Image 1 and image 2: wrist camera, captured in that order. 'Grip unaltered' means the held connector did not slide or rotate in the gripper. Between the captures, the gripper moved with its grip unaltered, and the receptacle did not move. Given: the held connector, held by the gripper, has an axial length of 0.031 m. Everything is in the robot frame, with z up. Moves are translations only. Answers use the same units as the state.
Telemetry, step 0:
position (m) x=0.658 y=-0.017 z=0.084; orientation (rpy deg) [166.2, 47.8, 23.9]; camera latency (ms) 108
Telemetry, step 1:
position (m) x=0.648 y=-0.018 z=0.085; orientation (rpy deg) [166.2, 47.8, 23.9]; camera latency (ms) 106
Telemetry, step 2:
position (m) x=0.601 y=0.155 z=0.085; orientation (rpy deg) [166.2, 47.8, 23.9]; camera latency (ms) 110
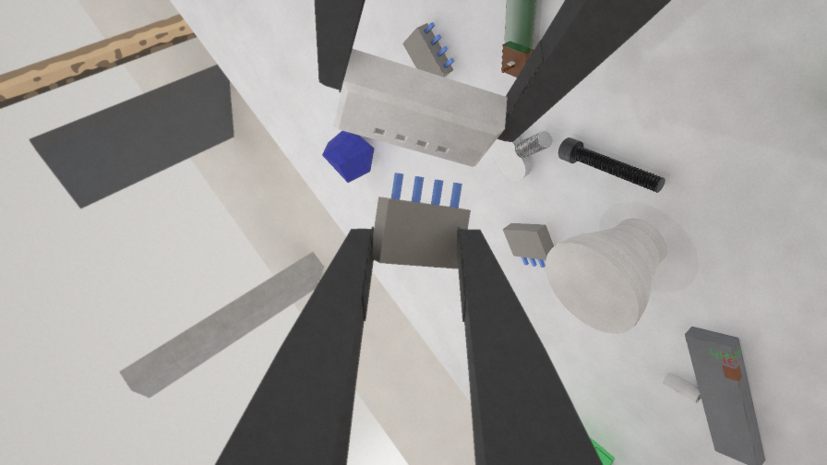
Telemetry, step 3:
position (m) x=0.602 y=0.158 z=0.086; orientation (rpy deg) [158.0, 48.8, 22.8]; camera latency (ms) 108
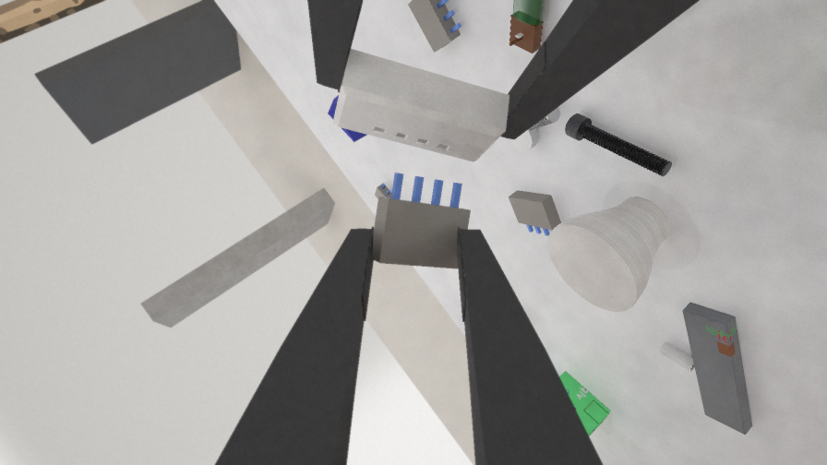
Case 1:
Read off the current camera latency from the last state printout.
108 ms
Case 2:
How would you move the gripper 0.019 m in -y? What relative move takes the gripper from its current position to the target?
x=0.000 y=-0.019 z=0.000
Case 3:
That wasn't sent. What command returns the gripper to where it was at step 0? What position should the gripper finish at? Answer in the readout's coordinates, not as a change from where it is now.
x=0.658 y=-0.017 z=0.084
